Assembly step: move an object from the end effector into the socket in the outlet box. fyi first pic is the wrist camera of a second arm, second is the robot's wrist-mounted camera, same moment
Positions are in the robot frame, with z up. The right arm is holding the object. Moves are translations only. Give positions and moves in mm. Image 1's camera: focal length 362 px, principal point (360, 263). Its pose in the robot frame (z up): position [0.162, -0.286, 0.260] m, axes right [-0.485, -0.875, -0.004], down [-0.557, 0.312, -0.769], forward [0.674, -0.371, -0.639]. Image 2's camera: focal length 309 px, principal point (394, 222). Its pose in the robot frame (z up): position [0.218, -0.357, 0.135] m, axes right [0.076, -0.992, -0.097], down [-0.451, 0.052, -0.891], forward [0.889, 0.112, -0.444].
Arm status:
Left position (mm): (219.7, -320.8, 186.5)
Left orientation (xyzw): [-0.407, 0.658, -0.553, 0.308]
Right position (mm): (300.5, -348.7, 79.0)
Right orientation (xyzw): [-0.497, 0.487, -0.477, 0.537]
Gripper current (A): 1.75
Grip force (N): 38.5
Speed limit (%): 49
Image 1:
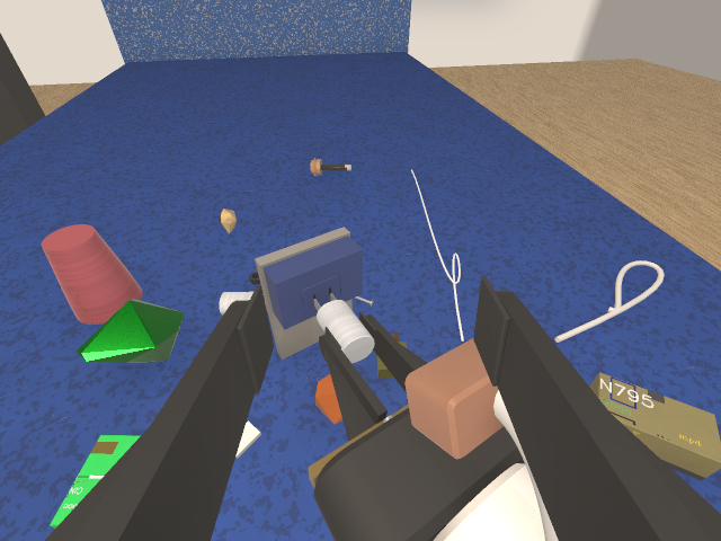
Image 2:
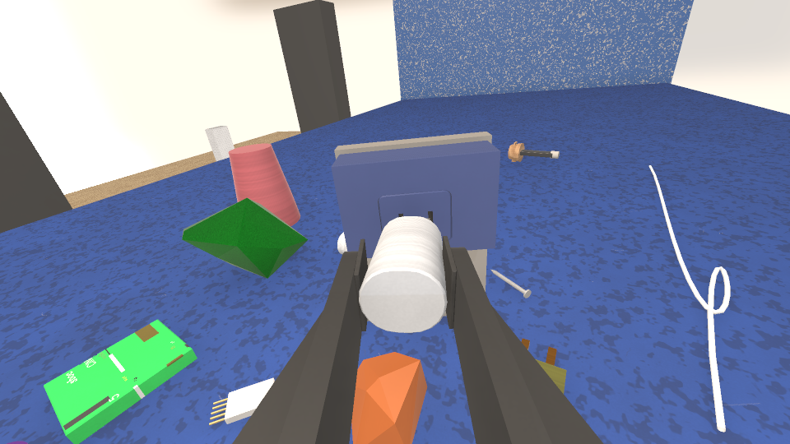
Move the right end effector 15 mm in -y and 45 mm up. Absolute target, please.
(300.5, -363.7, 124.0)

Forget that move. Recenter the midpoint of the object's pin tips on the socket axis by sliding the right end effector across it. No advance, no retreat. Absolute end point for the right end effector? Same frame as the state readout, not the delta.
(300.6, -350.1, 79.9)

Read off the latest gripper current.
1.75 A
